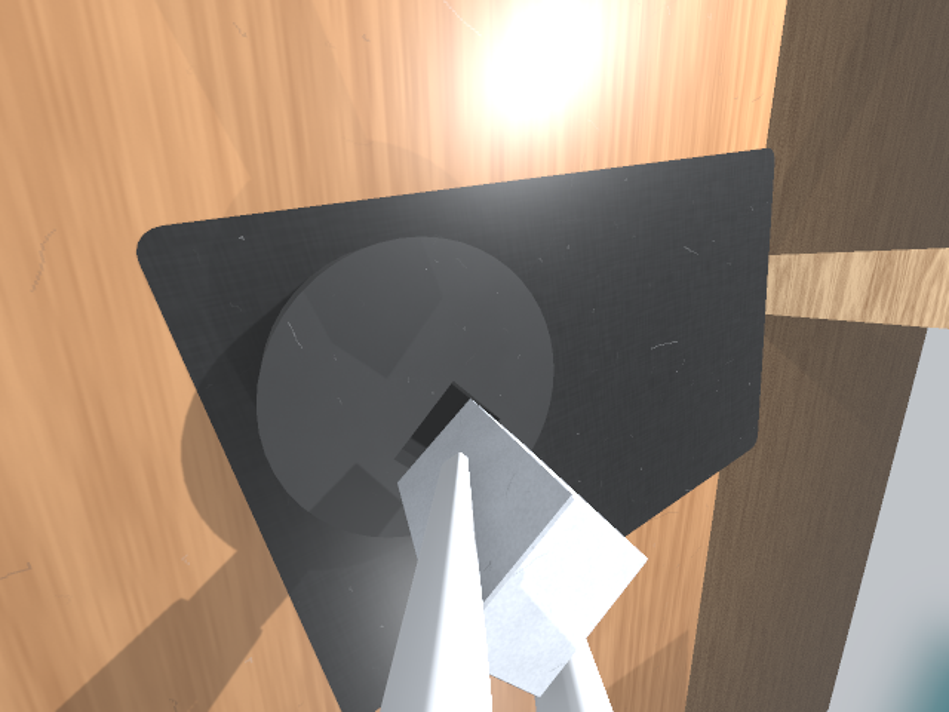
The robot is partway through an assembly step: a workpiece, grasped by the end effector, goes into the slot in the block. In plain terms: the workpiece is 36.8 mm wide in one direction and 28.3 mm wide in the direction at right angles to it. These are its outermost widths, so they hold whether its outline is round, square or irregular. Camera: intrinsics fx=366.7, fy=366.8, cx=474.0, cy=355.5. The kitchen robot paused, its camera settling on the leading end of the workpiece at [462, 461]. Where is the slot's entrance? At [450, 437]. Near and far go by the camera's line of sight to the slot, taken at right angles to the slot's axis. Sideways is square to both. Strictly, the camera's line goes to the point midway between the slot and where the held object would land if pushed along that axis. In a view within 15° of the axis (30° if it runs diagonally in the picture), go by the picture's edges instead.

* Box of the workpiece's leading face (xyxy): [399, 400, 520, 519]
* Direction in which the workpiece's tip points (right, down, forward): [-0.33, -0.20, 0.92]
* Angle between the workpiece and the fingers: 25°
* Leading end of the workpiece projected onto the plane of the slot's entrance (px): [427, 425]
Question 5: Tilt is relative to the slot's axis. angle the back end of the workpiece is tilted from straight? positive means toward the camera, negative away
+6°
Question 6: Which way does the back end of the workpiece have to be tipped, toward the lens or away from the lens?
Away from the lens
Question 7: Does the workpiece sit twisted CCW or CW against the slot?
It sits twisted 2° CW.
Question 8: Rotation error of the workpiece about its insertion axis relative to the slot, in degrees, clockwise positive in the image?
+2
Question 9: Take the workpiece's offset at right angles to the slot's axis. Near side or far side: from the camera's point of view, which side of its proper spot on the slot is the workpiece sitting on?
Near side
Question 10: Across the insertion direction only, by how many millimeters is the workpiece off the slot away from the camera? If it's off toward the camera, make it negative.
-13.0 mm
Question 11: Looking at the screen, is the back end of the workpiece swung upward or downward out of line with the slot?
downward
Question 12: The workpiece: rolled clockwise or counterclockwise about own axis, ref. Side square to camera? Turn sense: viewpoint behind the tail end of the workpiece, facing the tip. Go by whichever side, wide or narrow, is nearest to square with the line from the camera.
Counterclockwise
